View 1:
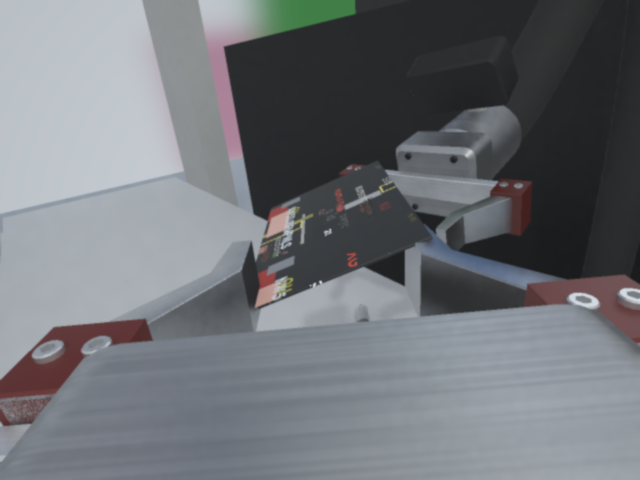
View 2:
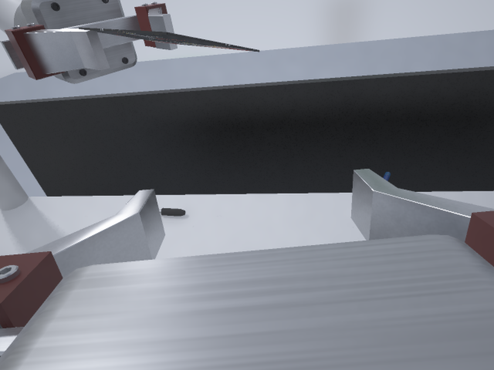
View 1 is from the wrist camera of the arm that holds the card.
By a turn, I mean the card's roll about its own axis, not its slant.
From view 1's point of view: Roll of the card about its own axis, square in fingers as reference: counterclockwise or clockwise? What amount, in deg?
19° counterclockwise
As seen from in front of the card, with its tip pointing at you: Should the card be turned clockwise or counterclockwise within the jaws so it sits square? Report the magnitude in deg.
19° counterclockwise
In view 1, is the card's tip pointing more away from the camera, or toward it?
Away
